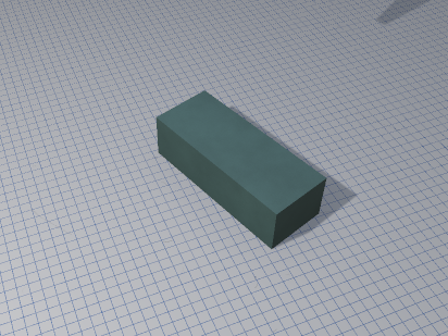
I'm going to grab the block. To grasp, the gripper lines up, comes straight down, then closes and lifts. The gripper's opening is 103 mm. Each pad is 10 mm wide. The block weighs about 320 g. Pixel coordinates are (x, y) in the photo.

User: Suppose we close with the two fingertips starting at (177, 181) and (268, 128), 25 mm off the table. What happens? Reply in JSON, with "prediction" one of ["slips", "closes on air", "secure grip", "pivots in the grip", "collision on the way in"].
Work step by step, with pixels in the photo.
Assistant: Way in: clear.
The fingers overlap it by 19 mm from their tips.
Width at the pads: 56 mm
Once gripped, the pads press on it head-on.
Weight: about 320 g
Center of mass: (235, 164), 13 mm horizontally from the middle of where it's gripped
The pads can hold that.
Answer: {"prediction": "secure grip"}
